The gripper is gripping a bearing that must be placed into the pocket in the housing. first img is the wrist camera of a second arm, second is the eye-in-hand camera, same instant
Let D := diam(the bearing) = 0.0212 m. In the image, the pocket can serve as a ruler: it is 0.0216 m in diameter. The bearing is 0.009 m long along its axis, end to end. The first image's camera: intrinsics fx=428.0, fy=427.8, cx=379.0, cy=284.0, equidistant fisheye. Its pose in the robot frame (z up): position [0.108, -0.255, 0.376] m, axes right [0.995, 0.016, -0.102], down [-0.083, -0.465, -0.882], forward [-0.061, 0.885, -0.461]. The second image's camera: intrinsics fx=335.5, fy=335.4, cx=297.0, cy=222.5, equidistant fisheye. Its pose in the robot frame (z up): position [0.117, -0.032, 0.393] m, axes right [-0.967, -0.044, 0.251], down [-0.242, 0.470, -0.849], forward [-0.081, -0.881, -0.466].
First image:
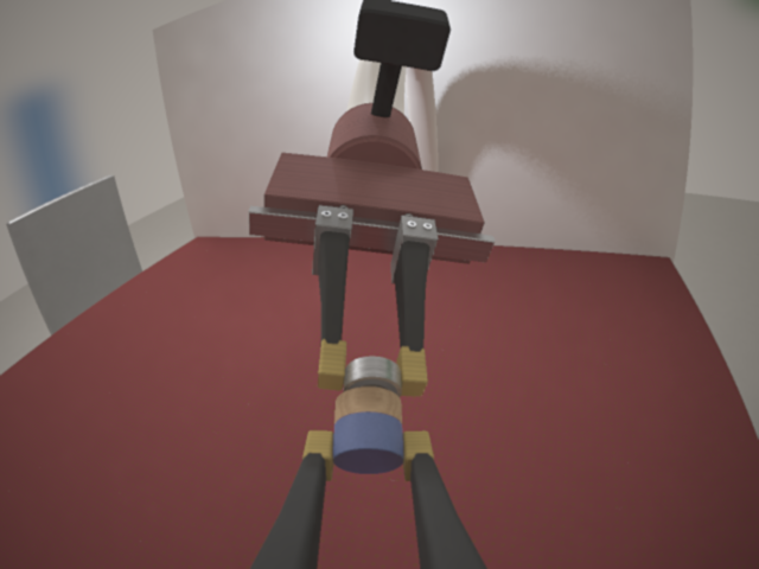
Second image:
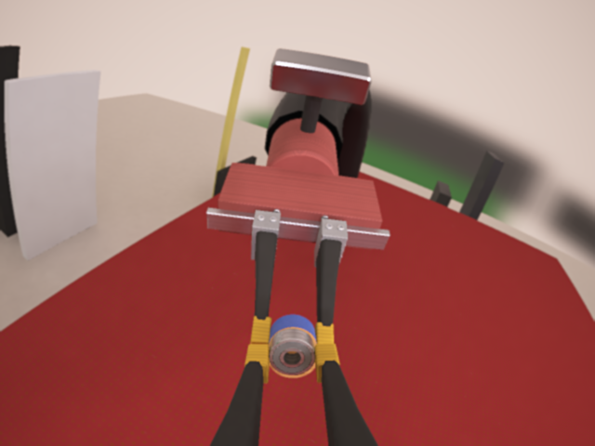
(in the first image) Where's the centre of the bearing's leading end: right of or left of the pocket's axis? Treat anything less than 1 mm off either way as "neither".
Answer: right
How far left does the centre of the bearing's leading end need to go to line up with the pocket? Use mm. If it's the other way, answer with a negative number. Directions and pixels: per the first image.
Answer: 1.5
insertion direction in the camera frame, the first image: [0.01, 0.70, -0.72]
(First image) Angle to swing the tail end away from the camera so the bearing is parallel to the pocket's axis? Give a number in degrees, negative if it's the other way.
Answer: -1
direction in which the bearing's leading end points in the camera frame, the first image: [0.01, 0.68, -0.73]
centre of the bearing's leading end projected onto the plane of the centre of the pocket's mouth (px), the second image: [292, 346]
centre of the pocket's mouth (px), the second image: [293, 358]
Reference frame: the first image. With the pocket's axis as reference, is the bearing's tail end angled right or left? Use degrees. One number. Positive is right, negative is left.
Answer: 0
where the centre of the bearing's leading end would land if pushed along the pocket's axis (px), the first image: [372, 394]
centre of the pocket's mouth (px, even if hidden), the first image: [368, 404]
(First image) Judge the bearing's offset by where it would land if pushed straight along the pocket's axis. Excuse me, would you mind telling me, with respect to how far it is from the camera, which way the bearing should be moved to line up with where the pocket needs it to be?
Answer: Farther from the camera
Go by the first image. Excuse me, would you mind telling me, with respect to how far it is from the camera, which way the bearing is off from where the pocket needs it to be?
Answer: Too near the camera
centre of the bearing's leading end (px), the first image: [372, 392]
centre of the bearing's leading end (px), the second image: [292, 347]
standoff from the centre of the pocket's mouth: 0.6 mm
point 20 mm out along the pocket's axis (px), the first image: [368, 361]
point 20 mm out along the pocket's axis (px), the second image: [294, 384]
